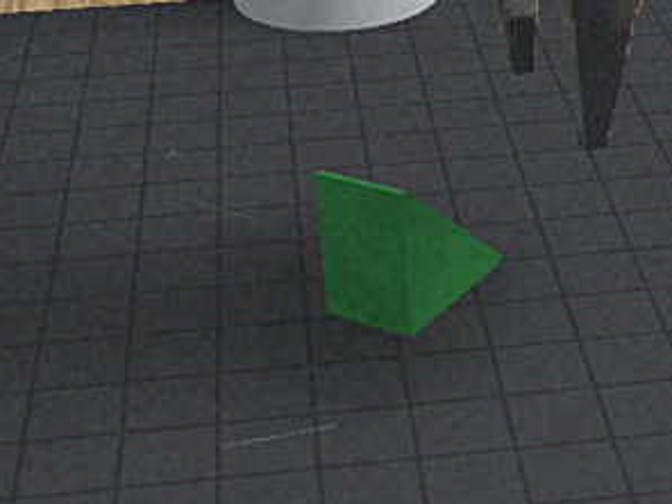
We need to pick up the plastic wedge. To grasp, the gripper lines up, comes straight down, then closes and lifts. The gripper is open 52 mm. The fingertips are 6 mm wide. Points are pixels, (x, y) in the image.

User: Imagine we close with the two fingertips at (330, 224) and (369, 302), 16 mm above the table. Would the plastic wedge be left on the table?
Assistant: Yes.
